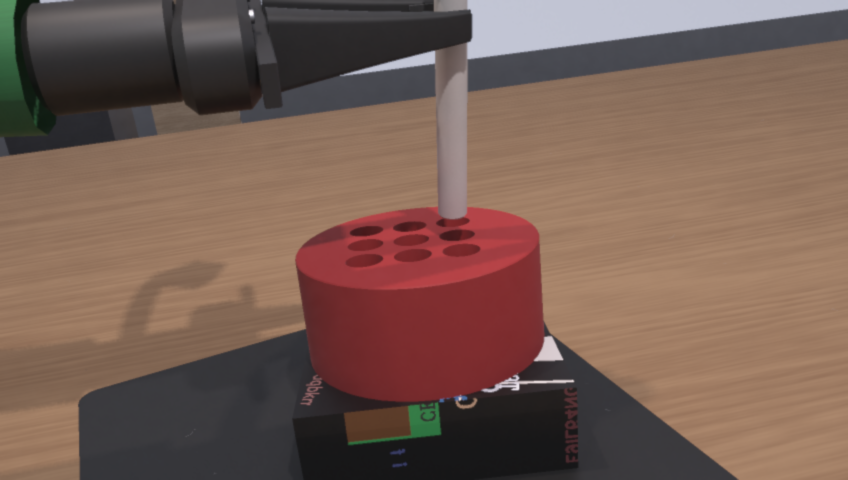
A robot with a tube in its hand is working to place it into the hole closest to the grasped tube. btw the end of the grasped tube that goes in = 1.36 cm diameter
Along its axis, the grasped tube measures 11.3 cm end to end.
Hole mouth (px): (456, 235)
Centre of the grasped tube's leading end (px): (452, 213)
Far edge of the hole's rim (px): (456, 229)
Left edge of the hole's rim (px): (438, 236)
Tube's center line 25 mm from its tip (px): (452, 165)
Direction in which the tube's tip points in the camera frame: [0.03, 0.86, 0.51]
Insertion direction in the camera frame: [0.10, 0.95, 0.31]
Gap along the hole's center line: 11 mm
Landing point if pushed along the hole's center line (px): (454, 235)

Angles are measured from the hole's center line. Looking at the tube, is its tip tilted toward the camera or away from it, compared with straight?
away

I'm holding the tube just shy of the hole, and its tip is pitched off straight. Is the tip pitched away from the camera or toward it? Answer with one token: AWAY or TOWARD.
AWAY

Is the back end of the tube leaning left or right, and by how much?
Right, 4°

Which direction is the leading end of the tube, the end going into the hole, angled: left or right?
left
